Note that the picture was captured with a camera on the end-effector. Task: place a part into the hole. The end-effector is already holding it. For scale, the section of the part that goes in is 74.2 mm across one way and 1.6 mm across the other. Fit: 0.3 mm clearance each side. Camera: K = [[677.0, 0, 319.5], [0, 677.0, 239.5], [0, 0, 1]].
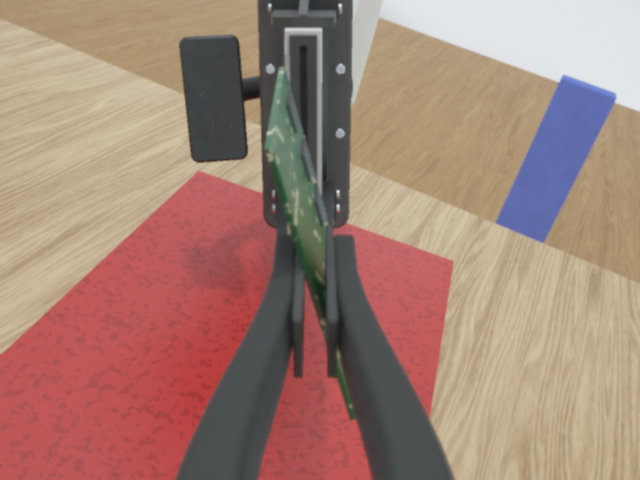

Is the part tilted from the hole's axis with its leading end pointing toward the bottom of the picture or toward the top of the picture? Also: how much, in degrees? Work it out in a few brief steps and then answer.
Leading end at (315, 184)
50 mm back along its center line: (315, 271)
If it were straight, that would be at (317, 239)
The difference has a component of 32.7 px toward the bottom of the picture
At about 3.96 px/mm, that's 32.7 / 3.96 = 8.3 mm
Its tail end leans asin(8.3 / 50) = 10° that way, so its leading end points toward the top of the picture
So: 10° up

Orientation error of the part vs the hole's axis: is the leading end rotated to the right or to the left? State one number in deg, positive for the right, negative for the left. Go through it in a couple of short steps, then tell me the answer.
Leading end at (315, 184)
50 mm back along its center line: (315, 271)
If it were straight, that would be at (317, 239)
The difference has a component of 1.6 px to the left
At about 4.24 px/mm, that's 1.6 / 4.24 = 0.4 mm
Its tail end leans asin(0.4 / 50) = 0° that way
So: 0

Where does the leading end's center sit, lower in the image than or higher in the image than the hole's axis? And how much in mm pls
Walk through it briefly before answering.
Leading end at (315, 184), hole at (303, 164)
Gap along the axis ≈ 19.4 mm
Pushed straight in, it lands at (315, 169)
Its miss has a component of 5.3 px toward the bottom of the picture
Scale that way ≈ 2.97 px/mm
Offset = 5.3 / 2.97 = 1.8 mm
So: 1.8 mm lower

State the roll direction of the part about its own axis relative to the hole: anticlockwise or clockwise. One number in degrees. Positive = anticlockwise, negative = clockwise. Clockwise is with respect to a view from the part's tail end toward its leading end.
15

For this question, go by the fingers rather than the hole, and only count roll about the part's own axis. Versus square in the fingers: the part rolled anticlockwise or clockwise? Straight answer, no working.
anticlockwise

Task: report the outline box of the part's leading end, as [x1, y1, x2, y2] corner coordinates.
[280, 71, 345, 281]

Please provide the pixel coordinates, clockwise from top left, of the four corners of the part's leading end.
(280, 72), (286, 71), (345, 280), (340, 281)

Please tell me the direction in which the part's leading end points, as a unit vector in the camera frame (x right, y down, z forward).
[-0.01, -0.48, 0.88]
